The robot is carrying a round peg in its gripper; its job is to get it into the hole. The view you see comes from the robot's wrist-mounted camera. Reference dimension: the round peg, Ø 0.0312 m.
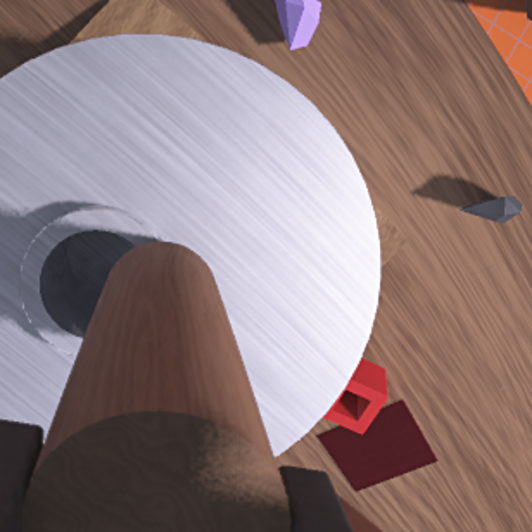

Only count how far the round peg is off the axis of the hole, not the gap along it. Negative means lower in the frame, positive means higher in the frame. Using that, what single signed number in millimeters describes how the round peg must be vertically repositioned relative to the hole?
+3 mm
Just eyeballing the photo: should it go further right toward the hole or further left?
It should go further left.
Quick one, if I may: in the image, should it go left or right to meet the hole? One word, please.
left
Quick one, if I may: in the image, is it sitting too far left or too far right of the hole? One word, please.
right
